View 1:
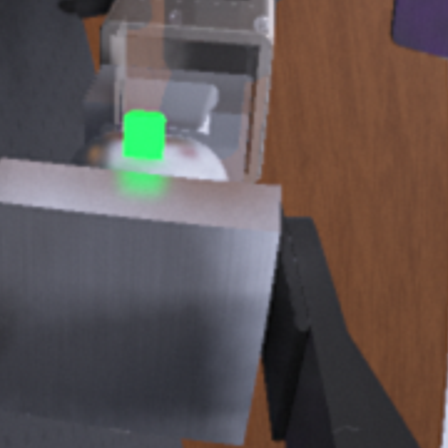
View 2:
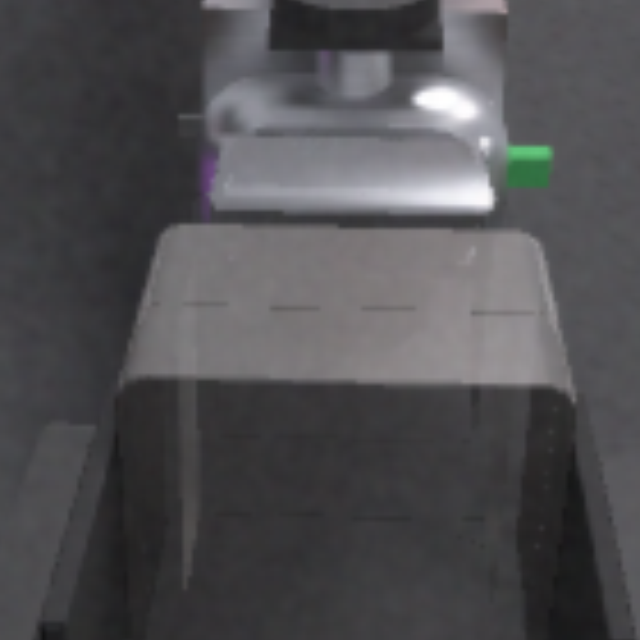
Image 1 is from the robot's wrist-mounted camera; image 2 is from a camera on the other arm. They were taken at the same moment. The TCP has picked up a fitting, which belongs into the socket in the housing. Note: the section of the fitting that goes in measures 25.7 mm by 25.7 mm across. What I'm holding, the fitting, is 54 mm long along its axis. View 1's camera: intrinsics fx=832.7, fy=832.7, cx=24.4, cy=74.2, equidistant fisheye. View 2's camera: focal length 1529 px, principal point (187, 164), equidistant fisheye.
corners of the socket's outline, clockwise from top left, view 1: (114, 37), (256, 47), (245, 172), (113, 160)
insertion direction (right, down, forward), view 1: [0.28, -0.40, 0.87]
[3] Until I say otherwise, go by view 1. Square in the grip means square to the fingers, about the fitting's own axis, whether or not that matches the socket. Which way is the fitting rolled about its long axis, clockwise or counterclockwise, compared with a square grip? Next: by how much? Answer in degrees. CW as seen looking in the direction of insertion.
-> 0 degrees
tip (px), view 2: (348, 331)
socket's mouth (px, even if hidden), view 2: (346, 391)
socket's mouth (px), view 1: (182, 106)
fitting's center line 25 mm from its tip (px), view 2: (351, 216)
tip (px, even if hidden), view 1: (174, 133)
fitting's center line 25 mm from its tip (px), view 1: (154, 210)
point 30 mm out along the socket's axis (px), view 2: (350, 239)
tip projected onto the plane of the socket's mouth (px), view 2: (346, 393)
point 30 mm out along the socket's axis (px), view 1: (161, 190)
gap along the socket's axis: 10.9 mm
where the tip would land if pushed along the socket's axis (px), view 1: (181, 106)
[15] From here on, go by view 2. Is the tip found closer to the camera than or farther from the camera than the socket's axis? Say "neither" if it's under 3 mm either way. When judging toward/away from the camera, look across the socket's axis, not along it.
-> neither
